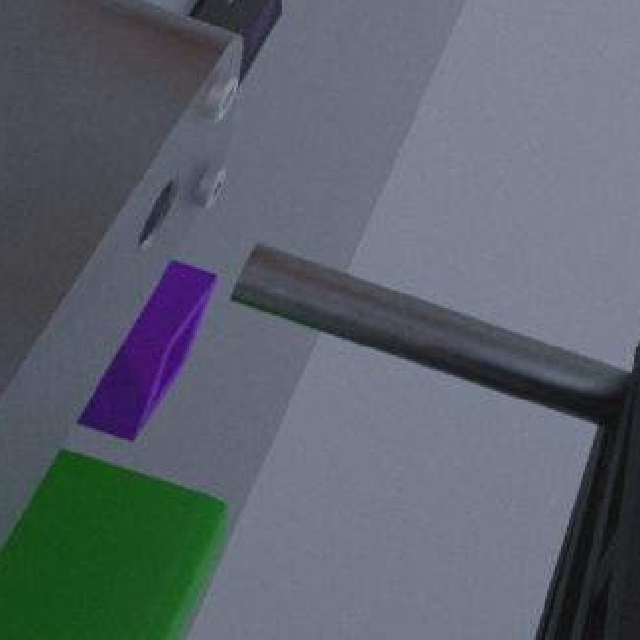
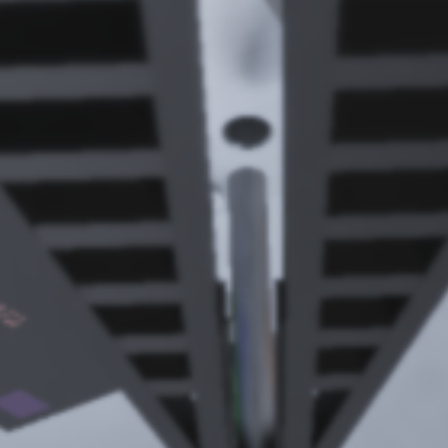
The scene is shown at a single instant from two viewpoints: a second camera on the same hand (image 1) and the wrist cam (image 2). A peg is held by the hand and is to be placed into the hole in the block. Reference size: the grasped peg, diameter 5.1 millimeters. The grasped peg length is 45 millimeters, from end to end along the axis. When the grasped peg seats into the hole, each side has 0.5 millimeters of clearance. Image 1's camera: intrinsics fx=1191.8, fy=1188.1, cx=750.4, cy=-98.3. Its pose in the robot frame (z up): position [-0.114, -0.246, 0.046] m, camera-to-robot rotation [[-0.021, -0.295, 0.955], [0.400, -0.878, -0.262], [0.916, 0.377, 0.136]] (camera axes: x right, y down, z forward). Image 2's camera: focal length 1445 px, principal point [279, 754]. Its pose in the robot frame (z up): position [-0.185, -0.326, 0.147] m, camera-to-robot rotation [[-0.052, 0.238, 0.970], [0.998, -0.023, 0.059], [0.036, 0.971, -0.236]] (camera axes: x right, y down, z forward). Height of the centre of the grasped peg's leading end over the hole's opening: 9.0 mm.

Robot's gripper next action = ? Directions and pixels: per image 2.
Move the peg 2.9 mm farther from the camera. Then push it straight in.
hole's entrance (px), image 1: [158, 213]
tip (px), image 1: [245, 271]
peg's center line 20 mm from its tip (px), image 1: [465, 347]
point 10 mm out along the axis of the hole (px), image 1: [269, 252]
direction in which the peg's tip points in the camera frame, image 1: [-0.92, -0.38, -0.14]
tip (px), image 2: [247, 179]
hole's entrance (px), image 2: [247, 132]
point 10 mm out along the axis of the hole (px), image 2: [249, 200]
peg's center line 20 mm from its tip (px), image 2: [251, 320]
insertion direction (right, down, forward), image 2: [-0.04, -0.97, 0.24]
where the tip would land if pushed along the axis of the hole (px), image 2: [244, 117]
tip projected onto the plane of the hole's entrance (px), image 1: [142, 236]
